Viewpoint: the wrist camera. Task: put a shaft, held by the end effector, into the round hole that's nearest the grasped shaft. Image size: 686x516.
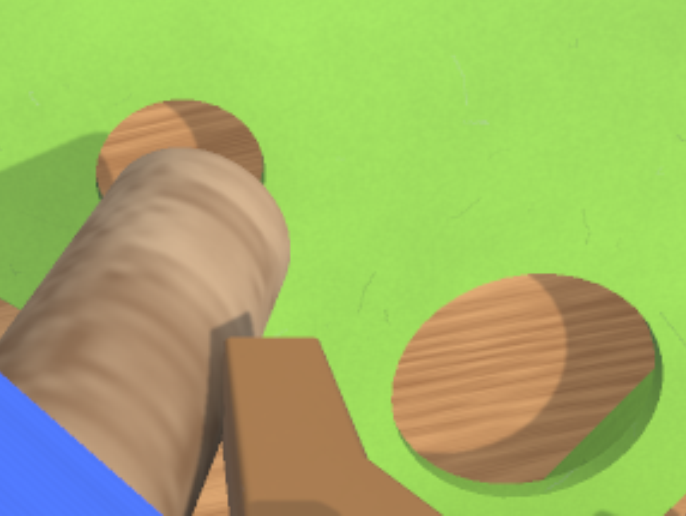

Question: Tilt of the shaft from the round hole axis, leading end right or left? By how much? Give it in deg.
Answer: Right, 21 degrees
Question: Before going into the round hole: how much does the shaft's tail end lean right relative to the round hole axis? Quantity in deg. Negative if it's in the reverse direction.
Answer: -21
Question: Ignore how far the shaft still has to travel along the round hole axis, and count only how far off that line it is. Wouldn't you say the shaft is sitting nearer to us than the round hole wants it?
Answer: Yes
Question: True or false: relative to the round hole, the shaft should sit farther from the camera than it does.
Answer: True
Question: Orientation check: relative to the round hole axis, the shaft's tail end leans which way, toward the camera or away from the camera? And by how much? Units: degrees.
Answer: Toward, 3 degrees
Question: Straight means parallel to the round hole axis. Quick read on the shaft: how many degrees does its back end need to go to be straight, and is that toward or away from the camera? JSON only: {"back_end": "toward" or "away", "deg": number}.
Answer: {"back_end": "away", "deg": 3}
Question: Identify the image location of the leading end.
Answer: (195, 234)
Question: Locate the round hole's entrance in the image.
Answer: (180, 176)
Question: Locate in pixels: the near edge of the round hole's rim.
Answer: (170, 100)
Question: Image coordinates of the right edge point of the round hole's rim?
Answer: (264, 165)
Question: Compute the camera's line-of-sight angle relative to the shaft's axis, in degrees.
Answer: 35 degrees
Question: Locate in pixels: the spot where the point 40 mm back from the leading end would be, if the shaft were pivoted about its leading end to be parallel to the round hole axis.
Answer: (234, 513)
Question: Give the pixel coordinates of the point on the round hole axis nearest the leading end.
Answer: (191, 261)
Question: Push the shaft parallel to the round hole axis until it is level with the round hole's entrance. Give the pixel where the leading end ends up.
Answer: (183, 152)
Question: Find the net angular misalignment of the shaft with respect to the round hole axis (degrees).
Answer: 21 degrees
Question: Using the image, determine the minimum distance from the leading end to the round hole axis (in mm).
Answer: 3 mm
